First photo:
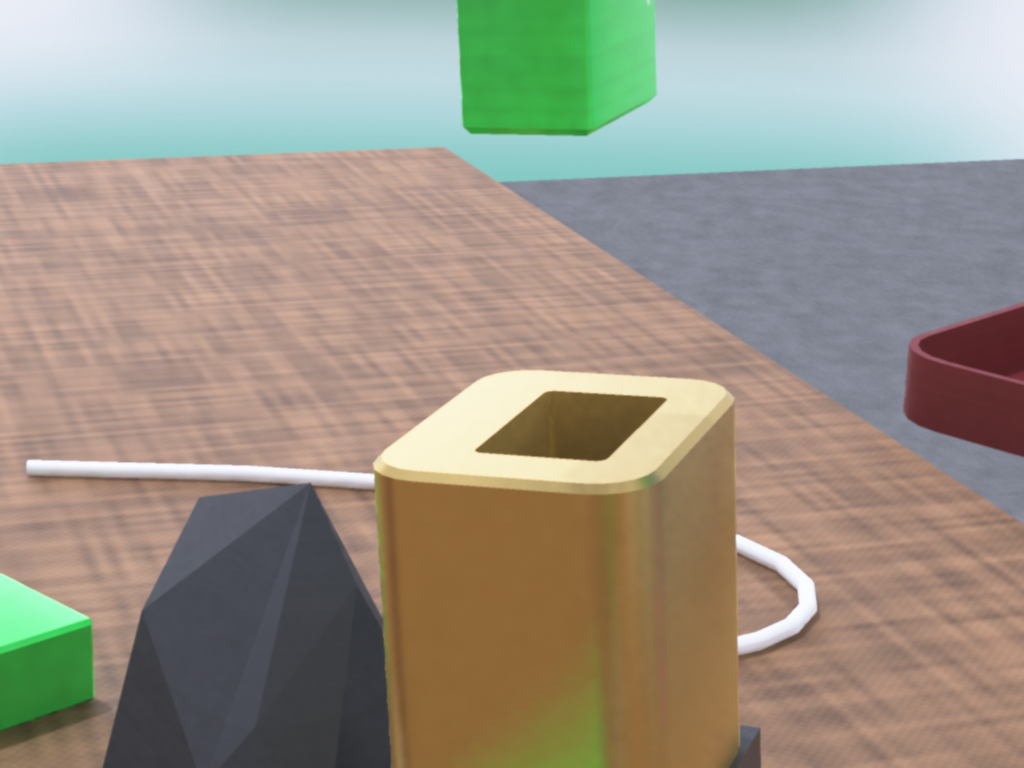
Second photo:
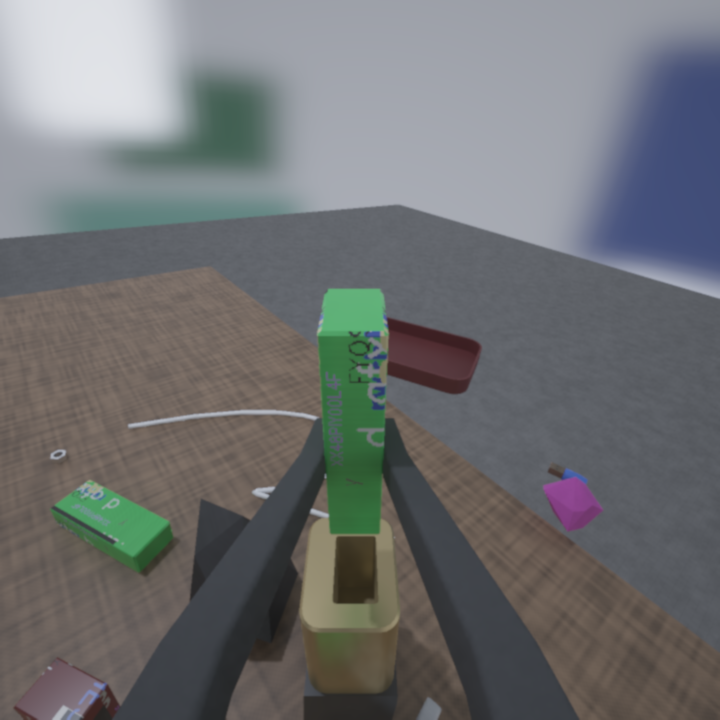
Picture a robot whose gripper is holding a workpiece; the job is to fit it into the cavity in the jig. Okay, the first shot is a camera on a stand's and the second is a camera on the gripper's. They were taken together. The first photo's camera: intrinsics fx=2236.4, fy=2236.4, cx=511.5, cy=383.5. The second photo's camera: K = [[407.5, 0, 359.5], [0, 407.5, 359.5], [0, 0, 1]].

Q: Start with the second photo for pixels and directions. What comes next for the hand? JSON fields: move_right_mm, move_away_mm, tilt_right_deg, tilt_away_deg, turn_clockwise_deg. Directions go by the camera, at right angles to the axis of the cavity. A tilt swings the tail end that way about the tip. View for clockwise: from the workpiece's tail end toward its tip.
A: {"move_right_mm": 0.0, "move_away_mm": 0.1, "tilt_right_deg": 0, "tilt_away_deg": 0, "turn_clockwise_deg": 0}
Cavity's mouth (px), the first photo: [574, 424]
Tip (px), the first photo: [563, 117]
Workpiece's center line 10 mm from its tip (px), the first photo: [560, 39]
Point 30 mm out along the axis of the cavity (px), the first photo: [566, 203]
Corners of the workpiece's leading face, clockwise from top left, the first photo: [470, 133], [541, 100], [649, 101], [586, 135]
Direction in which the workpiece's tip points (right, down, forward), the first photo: [0.04, 0.96, 0.27]
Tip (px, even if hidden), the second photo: [355, 501]
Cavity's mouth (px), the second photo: [355, 567]
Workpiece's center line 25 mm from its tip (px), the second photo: [354, 451]
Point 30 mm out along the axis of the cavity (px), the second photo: [355, 521]
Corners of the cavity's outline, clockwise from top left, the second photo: [335, 535], [376, 535], [378, 603], [332, 603]
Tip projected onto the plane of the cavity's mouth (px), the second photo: [355, 567]
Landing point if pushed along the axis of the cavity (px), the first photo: [573, 424]
